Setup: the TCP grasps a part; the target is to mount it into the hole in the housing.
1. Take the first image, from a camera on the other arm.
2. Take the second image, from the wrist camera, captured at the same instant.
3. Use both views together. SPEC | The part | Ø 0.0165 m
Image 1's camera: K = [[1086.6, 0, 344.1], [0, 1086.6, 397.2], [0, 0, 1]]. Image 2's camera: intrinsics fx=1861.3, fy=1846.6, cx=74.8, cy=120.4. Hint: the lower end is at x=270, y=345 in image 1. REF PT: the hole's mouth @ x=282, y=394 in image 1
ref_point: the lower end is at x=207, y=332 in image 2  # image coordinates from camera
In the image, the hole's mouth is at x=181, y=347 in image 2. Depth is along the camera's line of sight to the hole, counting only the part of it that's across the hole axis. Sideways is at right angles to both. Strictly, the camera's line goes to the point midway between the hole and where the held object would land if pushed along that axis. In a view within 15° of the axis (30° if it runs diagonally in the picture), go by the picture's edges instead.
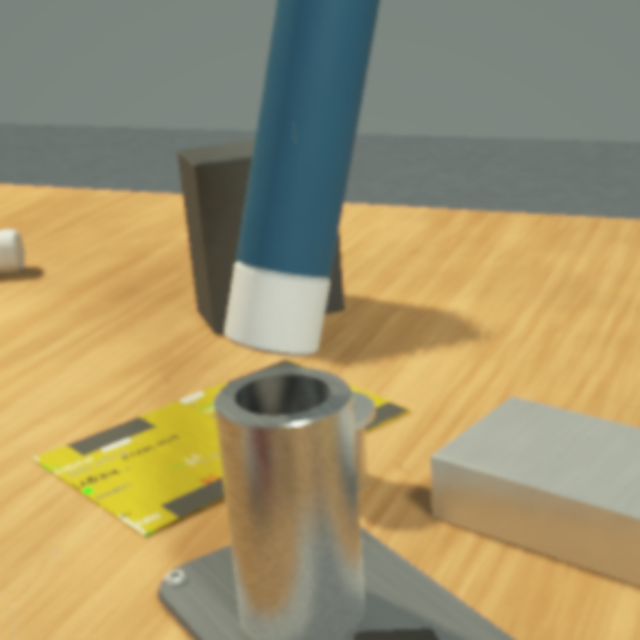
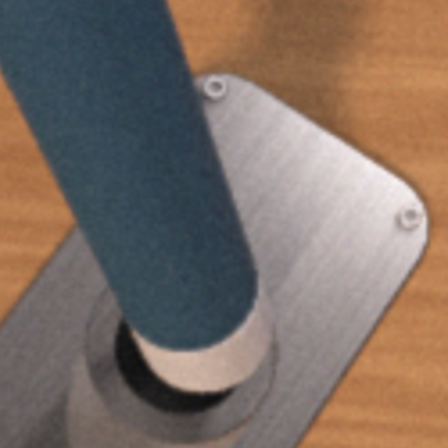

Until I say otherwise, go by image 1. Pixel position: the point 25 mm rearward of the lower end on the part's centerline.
x=294, y=202
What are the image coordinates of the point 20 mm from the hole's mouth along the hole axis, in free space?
x=272, y=289
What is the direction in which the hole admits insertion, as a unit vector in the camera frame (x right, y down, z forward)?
[0.06, 0.90, 0.43]
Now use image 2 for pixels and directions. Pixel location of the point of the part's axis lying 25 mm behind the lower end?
x=172, y=247
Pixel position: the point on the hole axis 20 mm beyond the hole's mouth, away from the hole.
x=200, y=308
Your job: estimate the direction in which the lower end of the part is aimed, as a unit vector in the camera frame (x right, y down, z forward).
[0.22, 0.48, 0.85]
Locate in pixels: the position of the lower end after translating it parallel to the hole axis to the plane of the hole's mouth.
x=197, y=351
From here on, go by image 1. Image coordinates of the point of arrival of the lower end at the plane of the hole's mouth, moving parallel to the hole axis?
x=275, y=398
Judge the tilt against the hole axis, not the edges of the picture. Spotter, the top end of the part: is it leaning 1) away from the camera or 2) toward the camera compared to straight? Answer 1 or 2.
1
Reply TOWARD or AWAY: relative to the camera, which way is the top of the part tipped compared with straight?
AWAY
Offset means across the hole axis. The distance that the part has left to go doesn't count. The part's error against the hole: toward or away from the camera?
Toward
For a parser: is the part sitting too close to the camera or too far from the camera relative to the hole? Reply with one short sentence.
It is too close to the camera.
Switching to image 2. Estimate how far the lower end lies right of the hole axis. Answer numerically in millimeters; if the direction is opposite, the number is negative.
2
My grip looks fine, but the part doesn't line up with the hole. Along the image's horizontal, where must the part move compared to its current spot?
To the left of it.
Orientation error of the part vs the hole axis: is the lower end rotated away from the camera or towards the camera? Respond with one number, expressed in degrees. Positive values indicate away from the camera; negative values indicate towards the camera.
-1
